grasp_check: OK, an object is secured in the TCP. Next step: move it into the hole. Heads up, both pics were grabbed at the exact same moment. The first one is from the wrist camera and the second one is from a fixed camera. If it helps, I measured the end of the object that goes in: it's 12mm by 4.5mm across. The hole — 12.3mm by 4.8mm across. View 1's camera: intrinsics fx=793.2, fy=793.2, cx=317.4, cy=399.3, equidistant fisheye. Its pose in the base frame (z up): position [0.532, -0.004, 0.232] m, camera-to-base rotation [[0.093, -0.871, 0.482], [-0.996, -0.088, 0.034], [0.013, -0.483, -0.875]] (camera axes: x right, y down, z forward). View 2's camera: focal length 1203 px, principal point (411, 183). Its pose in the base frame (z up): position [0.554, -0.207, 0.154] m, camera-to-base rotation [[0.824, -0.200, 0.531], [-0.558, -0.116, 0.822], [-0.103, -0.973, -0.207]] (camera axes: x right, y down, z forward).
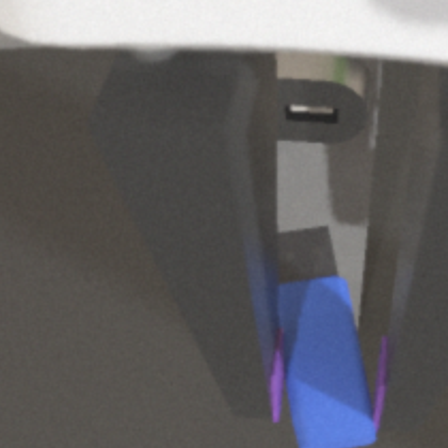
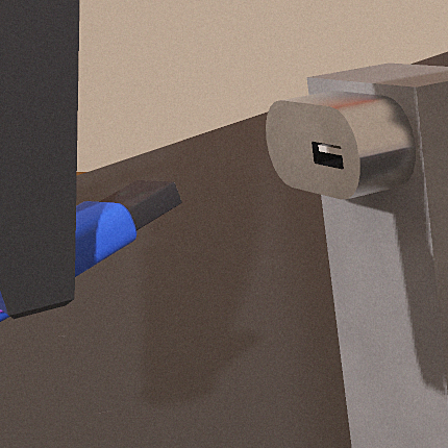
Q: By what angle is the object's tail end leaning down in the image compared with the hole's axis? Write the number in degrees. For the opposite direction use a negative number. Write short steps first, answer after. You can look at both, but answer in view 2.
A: Leading end at (159, 191)
20 mm back along its center line: (76, 240)
If it were straight, that would be at (56, 213)
The difference has a component of 30.2 px down in the image
At about 5.55 px/mm, that's 30.2 / 5.55 = 5.4 mm
Its tail end leans asin(5.4 / 20) = 16° that way, so its leading end points up in the image
Answer: 16
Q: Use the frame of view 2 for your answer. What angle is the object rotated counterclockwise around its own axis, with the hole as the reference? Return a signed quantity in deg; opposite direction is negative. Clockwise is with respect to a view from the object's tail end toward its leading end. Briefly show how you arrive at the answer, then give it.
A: Across its leading end, its midline runs from (155, 180) to (163, 201)
Matched to the hole, that would run from (155, 180) to (163, 201)
So it's rolled about 0°
Answer: 0
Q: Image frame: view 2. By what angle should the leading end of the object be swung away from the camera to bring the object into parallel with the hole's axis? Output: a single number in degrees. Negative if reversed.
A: -13
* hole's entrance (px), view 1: (311, 114)
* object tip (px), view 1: (298, 234)
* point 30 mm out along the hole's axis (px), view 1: (297, 207)
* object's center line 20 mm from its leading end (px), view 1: (315, 325)
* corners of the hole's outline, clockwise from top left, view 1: (285, 105), (338, 108), (338, 124), (285, 120)
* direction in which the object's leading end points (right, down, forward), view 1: [-0.17, -0.95, 0.27]
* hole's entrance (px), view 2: (327, 155)
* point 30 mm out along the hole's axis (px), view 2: (194, 184)
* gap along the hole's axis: 37.6 mm
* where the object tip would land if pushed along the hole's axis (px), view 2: (329, 154)
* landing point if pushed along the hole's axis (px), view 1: (316, 113)
